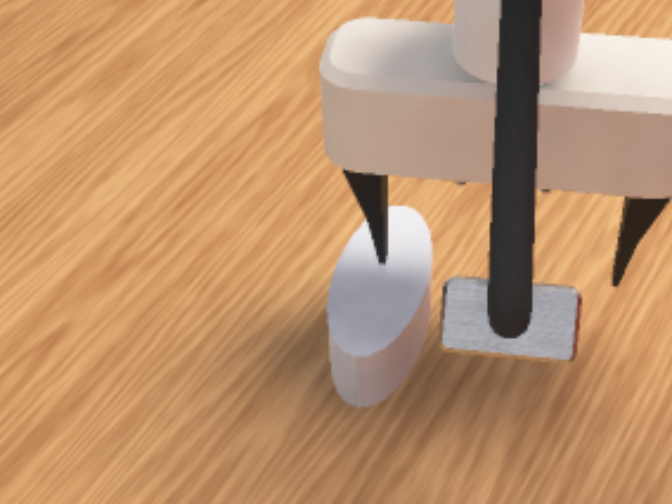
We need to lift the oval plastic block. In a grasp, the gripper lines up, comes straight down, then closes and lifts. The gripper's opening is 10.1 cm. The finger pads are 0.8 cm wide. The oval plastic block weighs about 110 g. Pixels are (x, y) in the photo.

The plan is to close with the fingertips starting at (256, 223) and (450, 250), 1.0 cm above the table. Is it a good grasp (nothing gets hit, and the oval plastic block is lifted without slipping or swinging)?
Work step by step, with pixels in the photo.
Way in: clear.
The fingers overlap it by 2.5 cm from their tips.
They meet a corner or a slope.
That's too steep for friction to hold.
Answer: No
